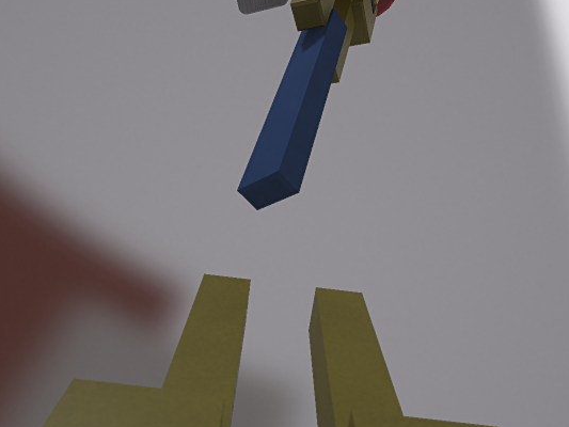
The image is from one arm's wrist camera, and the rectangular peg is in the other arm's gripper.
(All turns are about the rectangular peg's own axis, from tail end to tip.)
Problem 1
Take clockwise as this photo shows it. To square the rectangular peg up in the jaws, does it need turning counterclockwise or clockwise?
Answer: clockwise
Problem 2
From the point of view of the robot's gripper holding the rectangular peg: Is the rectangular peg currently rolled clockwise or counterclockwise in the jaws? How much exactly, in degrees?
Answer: 22 degrees clockwise
